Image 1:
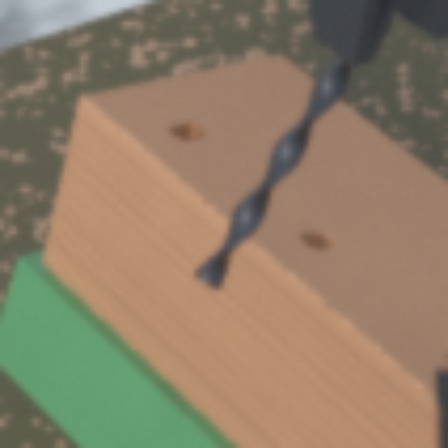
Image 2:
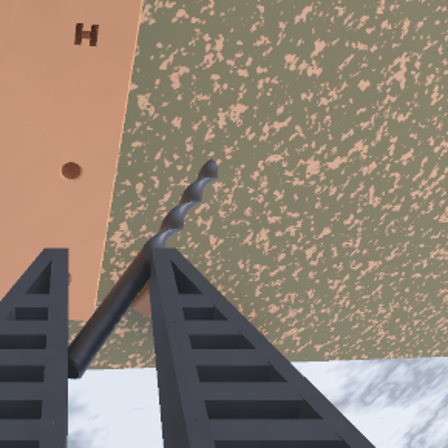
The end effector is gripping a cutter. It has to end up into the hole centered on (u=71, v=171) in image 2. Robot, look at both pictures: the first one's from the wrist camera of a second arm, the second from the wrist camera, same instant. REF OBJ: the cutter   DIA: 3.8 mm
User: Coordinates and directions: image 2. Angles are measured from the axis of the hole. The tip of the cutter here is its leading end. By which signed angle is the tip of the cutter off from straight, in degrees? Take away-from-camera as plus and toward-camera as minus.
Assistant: +7°

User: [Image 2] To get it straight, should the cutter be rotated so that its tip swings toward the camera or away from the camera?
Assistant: Toward the camera

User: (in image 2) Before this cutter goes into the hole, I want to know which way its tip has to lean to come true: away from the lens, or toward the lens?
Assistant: Toward the lens

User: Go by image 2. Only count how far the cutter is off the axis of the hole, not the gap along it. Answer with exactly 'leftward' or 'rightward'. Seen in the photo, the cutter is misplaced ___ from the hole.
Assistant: rightward

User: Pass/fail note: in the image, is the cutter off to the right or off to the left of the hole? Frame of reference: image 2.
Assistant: Off to the right

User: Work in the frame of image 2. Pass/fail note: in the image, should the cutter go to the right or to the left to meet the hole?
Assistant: To the left

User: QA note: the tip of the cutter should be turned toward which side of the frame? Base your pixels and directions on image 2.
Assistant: Left

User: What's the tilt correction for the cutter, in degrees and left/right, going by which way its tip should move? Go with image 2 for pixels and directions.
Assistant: 27° left
